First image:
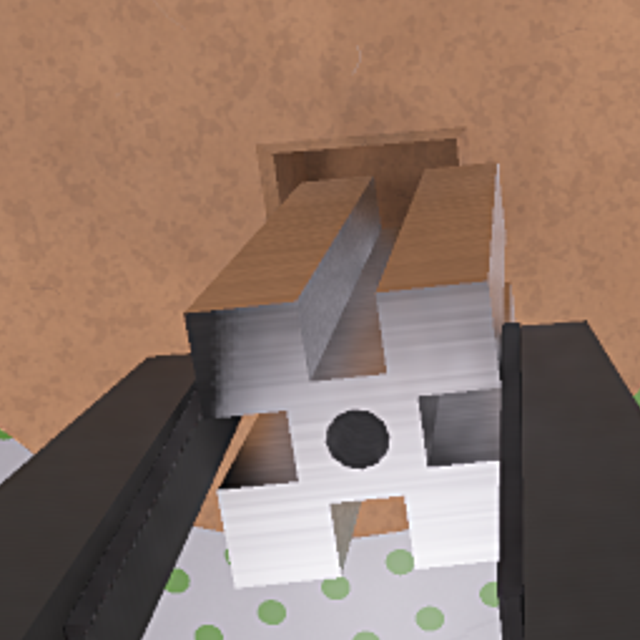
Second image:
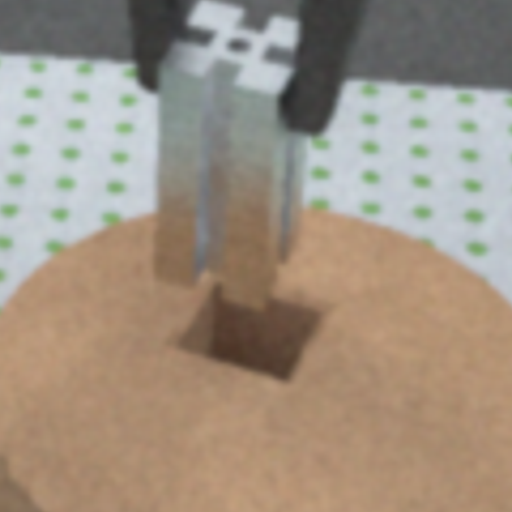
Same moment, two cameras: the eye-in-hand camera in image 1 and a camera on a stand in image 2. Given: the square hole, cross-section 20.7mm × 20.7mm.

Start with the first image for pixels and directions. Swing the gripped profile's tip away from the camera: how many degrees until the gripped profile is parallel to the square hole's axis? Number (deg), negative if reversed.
-2
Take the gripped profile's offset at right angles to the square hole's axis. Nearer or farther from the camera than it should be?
nearer
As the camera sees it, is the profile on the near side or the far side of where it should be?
the near side
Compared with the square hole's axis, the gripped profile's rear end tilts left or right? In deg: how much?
left, 1°
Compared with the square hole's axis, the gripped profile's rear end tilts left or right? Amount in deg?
left, 1°
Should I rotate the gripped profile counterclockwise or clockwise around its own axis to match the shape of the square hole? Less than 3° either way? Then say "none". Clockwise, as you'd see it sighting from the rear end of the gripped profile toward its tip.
none
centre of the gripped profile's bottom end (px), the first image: (412, 267)
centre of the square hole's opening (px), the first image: (374, 238)
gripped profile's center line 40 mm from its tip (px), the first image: (368, 405)
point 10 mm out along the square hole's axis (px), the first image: (364, 263)
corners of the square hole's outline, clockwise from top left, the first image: (270, 156), (456, 140), (474, 316), (296, 331)
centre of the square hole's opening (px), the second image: (250, 324)
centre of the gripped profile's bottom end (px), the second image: (227, 259)
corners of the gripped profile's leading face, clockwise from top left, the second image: (193, 210), (299, 239), (263, 310), (153, 279)
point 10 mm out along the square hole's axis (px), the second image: (254, 280)
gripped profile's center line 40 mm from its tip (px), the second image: (237, 76)
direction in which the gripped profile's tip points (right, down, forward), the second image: [0.02, 0.81, 0.59]
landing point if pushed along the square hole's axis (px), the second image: (222, 315)
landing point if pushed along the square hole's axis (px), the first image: (421, 233)
